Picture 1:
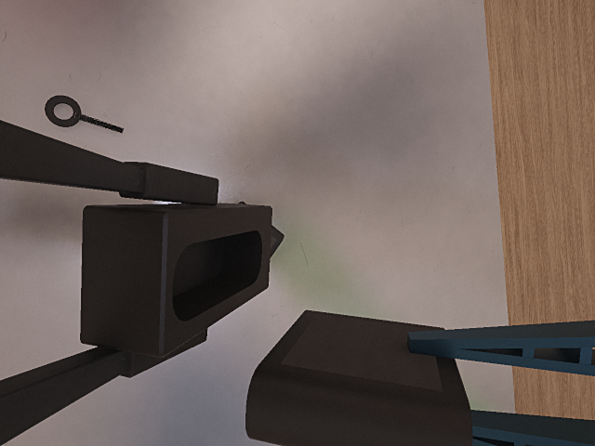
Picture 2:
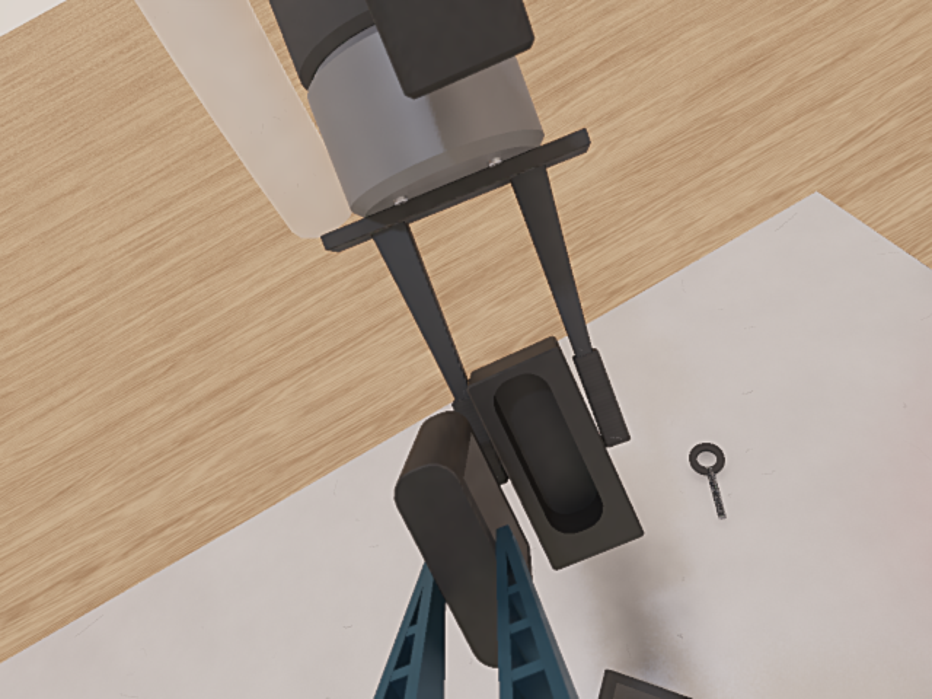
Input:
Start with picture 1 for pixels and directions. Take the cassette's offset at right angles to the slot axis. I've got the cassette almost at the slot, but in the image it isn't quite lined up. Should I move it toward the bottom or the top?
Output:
top
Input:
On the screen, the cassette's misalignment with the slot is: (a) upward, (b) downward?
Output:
(b) downward
